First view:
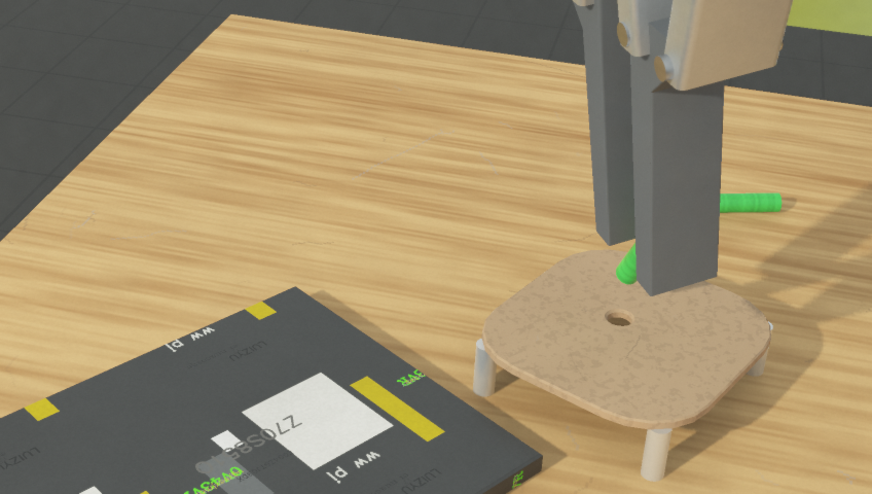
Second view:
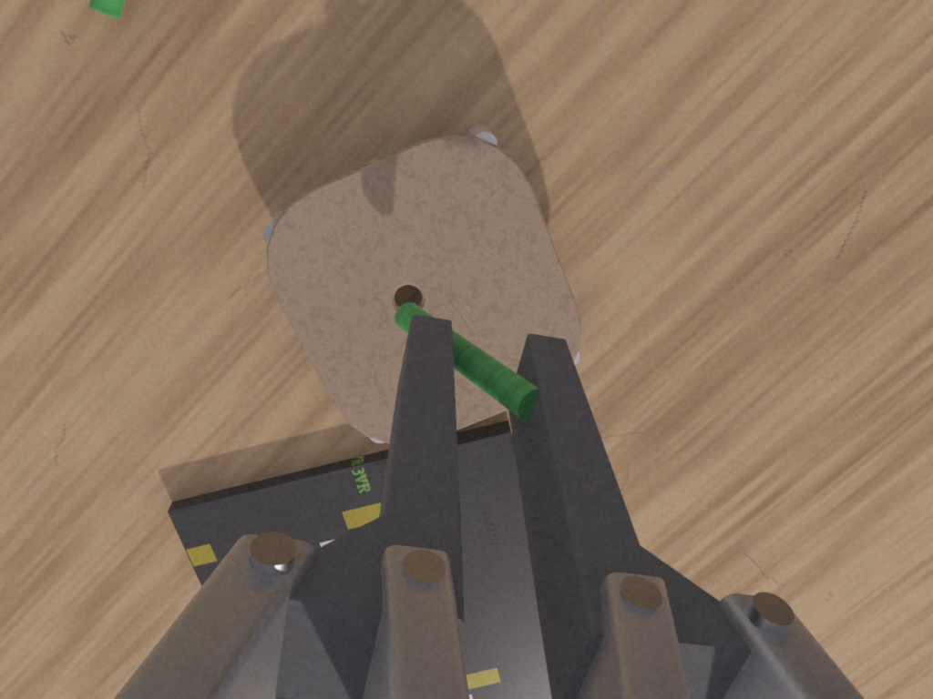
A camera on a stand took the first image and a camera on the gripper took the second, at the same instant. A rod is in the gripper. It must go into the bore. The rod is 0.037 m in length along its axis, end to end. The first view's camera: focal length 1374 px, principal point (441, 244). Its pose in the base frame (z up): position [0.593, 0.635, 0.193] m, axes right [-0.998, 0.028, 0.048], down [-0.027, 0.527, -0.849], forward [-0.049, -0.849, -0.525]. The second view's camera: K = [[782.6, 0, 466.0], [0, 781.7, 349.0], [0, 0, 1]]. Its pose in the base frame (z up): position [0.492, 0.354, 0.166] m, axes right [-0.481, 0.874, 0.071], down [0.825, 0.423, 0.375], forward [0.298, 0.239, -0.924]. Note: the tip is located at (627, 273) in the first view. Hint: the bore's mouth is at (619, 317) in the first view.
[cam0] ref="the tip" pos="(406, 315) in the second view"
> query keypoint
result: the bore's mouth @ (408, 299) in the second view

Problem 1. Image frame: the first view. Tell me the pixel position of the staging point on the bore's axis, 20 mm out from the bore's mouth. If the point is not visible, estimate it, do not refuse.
(630, 243)
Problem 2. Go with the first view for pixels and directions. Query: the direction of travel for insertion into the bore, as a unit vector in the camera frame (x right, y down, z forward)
[-0.05, 0.85, 0.53]
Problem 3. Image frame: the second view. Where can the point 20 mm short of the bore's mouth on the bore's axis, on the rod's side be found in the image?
(408, 334)
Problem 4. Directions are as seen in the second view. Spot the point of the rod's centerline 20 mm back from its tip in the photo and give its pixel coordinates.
(468, 359)
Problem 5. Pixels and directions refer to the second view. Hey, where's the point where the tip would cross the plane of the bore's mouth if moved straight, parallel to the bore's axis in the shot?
(406, 296)
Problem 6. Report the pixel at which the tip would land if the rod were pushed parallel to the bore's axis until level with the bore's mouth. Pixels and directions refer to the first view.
(621, 316)
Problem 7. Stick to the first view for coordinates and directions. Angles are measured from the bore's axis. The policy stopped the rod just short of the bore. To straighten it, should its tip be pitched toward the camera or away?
Its tip should be pitched toward the camera.
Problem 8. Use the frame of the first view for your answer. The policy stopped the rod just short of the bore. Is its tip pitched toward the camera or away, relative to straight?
Its tip is pitched away from the camera.
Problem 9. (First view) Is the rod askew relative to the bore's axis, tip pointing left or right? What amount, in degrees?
15° left
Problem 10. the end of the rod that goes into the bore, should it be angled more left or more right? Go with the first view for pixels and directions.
right
